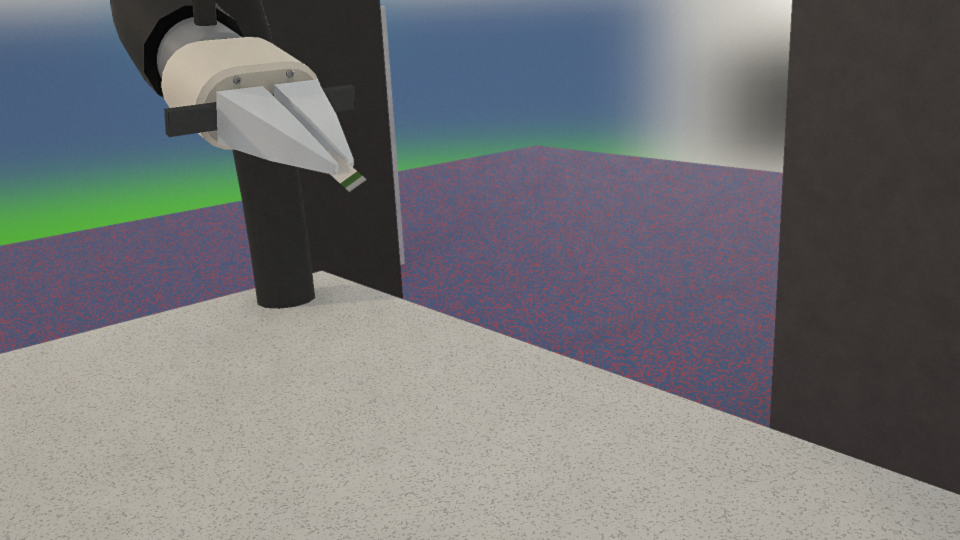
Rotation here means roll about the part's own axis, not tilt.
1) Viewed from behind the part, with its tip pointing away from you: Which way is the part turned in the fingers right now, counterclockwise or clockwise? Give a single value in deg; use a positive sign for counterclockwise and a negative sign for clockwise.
-30

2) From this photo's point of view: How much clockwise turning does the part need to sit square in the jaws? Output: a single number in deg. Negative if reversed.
+30
